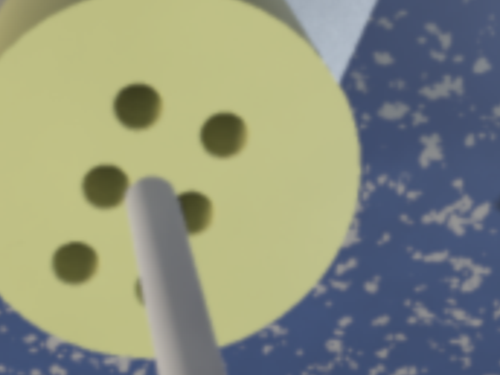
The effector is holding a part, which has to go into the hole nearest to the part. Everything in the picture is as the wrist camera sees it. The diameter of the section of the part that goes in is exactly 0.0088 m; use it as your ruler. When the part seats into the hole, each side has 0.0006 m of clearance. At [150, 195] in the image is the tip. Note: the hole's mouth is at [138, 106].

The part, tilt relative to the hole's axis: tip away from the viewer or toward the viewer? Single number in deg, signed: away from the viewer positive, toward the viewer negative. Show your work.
If it were straight, the part would be seen about 26° from end-on
It's seen about 32° from end-on
Its back end leans 32 - 26 = 6° away from the viewer, so its tip points toward the viewer
So: -6

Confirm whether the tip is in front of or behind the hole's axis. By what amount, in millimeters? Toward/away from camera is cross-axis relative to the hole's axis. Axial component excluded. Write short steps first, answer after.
Tip at [150, 195], hole at [138, 106]
Gap along the axis ≈ 33.2 mm
Pushed straight in, it lands at [141, 122]
Its miss has a component of 15.8 px away from the viewer
Scale that way ≈ 4.62 px/mm
Offset = 15.8 / 4.62 = 3.4 mm
So: behind, 3.4 mm

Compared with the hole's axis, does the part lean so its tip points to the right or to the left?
left
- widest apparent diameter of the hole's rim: 50 px
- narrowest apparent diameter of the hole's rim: 46 px
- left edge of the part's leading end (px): [127, 199]
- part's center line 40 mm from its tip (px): [185, 343]
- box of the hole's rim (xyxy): [113, 83, 163, 129]
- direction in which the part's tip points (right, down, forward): [-0.13, -0.39, 0.91]
